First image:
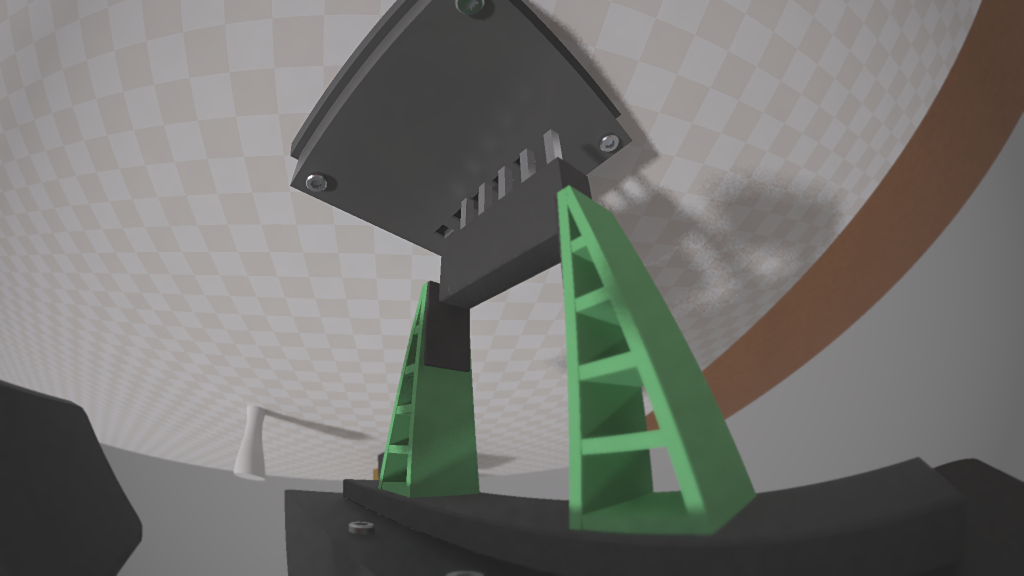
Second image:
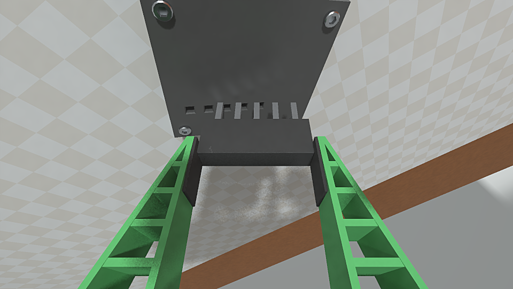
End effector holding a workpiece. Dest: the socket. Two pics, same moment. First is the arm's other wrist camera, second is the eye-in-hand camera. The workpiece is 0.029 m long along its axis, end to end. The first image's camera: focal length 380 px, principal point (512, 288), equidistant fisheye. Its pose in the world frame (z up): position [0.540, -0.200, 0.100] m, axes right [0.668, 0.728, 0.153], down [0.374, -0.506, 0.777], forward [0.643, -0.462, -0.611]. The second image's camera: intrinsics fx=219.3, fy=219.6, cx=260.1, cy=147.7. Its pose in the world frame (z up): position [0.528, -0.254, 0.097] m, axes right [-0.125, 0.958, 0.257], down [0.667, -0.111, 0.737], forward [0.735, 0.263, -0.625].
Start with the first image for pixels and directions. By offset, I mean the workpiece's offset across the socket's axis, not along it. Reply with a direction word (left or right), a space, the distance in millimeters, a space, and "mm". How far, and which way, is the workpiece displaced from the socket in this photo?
right 8 mm
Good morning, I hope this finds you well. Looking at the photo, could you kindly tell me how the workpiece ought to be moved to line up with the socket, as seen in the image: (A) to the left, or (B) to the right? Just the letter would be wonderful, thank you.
A
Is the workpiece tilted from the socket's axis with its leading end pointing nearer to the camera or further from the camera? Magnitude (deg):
nearer, 8°
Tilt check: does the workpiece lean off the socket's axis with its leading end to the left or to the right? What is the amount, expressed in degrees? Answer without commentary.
right, 12°
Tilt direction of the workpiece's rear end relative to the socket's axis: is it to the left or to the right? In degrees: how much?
left, 12°
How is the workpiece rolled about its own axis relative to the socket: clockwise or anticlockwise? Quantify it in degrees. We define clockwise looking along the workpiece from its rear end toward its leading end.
anticlockwise, 9°
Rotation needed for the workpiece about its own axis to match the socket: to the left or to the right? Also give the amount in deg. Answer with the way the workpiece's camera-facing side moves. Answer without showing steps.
right, 9°
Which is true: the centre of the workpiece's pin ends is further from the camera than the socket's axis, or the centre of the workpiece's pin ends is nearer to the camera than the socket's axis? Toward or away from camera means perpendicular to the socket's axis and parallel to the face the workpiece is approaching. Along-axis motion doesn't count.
nearer
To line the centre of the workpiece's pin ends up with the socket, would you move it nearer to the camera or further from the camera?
further
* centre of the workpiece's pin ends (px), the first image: (505, 170)
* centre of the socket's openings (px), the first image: (481, 198)
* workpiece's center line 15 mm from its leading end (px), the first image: (506, 219)
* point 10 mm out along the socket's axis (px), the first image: (487, 223)
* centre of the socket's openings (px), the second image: (226, 108)
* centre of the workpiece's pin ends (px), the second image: (256, 104)
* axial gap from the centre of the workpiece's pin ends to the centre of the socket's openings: 4 mm
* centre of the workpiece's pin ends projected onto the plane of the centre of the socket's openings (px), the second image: (254, 97)
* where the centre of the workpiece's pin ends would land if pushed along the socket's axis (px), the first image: (501, 160)
